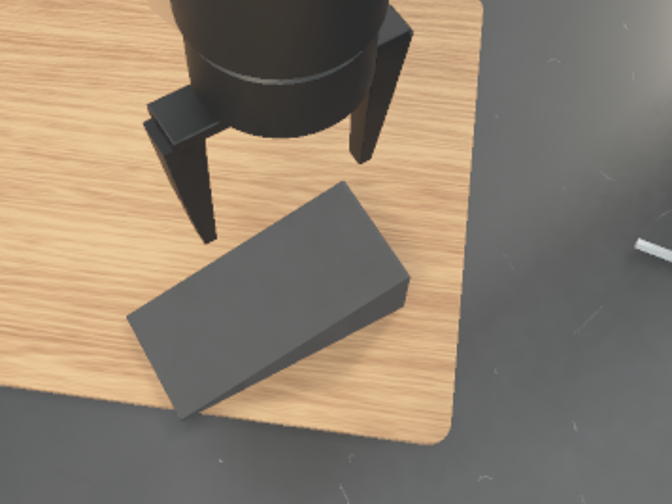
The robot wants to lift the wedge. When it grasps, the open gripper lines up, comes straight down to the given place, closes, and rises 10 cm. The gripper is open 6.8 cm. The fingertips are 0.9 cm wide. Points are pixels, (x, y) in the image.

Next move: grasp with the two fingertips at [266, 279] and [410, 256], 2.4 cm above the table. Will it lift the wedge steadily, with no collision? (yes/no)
no
